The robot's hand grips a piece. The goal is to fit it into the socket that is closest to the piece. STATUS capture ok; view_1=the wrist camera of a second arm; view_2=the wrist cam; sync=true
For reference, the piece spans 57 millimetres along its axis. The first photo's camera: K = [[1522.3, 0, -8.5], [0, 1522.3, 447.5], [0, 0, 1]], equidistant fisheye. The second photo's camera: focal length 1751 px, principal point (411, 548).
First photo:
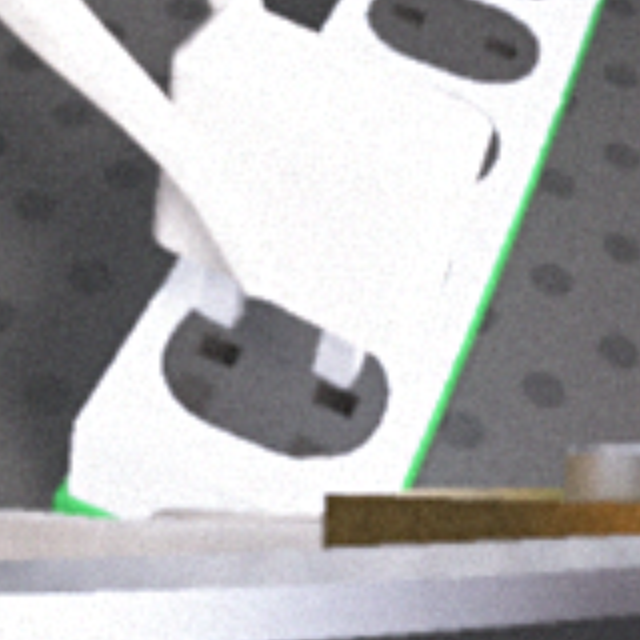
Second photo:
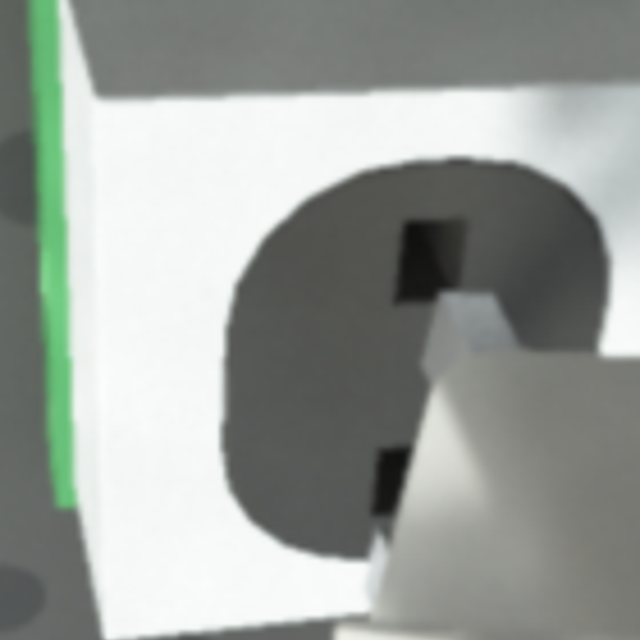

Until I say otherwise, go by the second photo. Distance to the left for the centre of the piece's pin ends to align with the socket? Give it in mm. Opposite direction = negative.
-1.8
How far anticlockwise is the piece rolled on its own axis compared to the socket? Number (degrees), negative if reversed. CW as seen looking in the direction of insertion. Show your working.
Across its tip, its midline runs from (397, 445) to (445, 446)
Matched to the socket, that would run from (396, 448) to (446, 444)
So it's rolled about 7° clockwise
=> -7
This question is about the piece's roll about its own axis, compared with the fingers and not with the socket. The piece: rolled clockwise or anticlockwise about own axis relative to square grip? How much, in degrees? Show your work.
Across its tip, its midline runs from (397, 445) to (445, 446)
Square in the fingers, that would run from (397, 445) to (445, 446)
So it's rolled about 0°
=> 0°
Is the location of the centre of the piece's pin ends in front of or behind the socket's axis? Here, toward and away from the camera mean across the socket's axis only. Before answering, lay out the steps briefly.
The second photo: tip at (421, 446), socket at (416, 376)
The first photo: tip at (276, 344), socket at (276, 374)
Let g be the gap along the axis, d the offset away from the second photo's camera, and s the offset to the right in the second photo
s ≈ -1.8 mm
In the second photo it looks 5.1 mm out along the axis: 0.64 g + 0.77 d + 0.01 s = 5.1
In the first photo it looks -1.2 mm across the axis (right is positive): 0.97 d - 0.24 s = -1.2
Solving: g = 10.0 mm, d = -1.7 mm
=> In front
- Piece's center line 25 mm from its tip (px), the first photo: (300, 238)
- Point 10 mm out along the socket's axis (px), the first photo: (286, 336)
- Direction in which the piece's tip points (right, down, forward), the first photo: [0.00, 0.60, 0.80]
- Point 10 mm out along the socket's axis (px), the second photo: (449, 451)
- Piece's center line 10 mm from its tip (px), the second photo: (457, 528)
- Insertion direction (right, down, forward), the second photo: [-0.26, -0.65, 0.71]
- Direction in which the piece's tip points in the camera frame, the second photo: [-0.26, -0.64, 0.72]
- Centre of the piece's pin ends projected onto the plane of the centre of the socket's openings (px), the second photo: (389, 371)
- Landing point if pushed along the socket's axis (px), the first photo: (267, 381)
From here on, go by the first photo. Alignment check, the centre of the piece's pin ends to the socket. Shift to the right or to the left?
Right
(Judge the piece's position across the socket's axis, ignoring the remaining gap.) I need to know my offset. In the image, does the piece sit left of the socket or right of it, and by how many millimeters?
Left of it, 1.2 mm
